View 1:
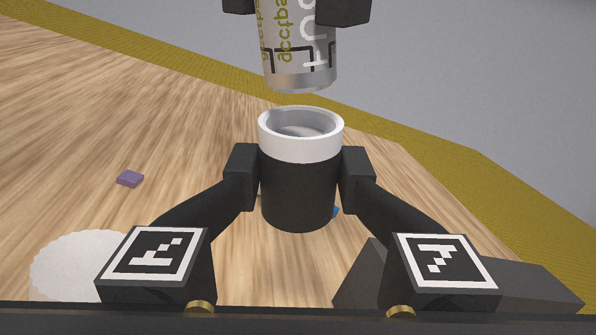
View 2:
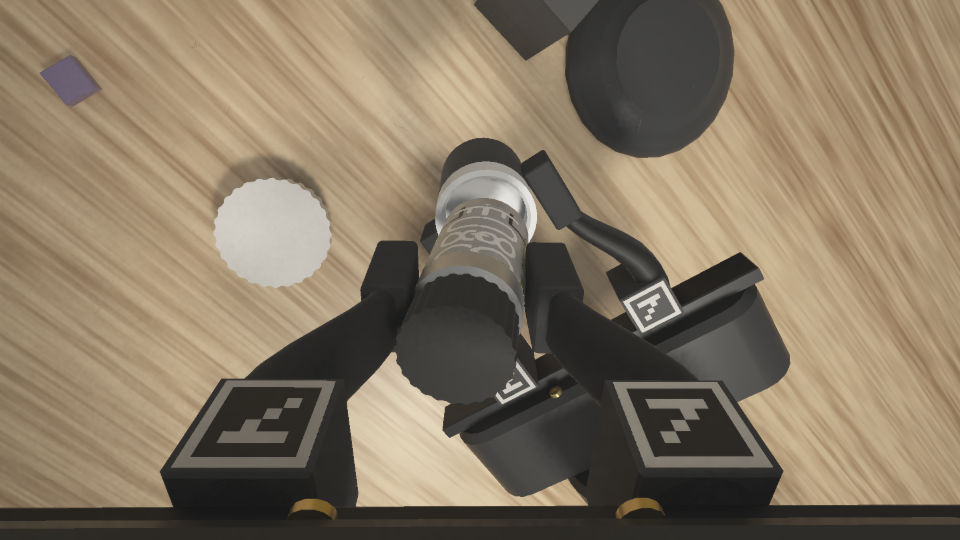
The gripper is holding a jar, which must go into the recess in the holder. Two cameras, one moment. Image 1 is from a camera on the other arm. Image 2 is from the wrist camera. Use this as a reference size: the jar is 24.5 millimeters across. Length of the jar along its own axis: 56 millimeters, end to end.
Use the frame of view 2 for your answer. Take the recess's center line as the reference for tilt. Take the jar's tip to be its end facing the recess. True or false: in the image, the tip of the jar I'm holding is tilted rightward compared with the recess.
True

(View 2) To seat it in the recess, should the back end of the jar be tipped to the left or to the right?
right

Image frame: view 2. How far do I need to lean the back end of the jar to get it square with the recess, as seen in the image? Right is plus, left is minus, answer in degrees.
8°
